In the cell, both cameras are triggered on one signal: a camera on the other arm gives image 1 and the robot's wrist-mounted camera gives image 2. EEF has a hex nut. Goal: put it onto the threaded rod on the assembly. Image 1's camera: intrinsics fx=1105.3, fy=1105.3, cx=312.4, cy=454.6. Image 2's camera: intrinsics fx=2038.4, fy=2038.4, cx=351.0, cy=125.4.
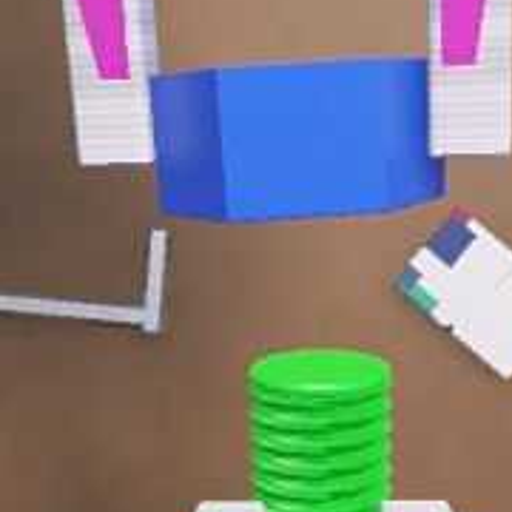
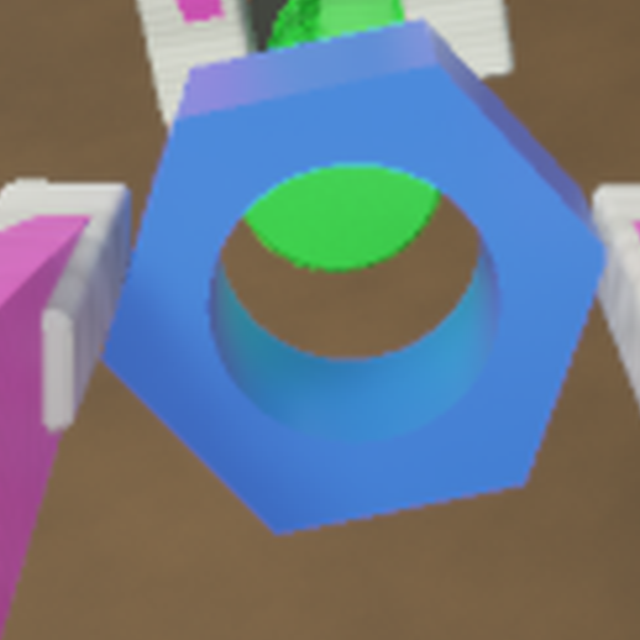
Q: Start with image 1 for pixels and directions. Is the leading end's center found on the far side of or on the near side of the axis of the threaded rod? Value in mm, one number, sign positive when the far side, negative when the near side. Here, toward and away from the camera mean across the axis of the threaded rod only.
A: 0
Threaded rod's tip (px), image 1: (319, 366)
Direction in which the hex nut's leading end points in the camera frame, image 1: [0.06, 0.95, 0.31]
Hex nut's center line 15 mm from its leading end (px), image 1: (296, 84)
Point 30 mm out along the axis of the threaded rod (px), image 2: (321, 267)
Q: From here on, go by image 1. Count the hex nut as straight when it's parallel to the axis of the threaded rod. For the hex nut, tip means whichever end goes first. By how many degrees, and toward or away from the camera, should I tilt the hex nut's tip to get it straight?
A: 2 degrees, away from the camera.
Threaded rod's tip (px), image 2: (337, 170)
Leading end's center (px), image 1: (303, 206)
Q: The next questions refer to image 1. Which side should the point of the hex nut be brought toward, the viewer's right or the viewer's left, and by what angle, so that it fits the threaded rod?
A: The viewer's left, 3°
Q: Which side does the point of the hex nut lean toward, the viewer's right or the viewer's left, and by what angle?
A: The viewer's right, 3°
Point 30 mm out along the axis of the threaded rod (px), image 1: (317, 137)
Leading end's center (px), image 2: (350, 235)
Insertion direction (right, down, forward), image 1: [0.01, 0.94, 0.33]
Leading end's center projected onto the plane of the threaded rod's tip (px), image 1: (305, 366)
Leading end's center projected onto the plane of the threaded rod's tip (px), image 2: (358, 170)
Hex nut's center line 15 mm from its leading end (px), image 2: (353, 296)
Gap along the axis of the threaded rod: 21 mm
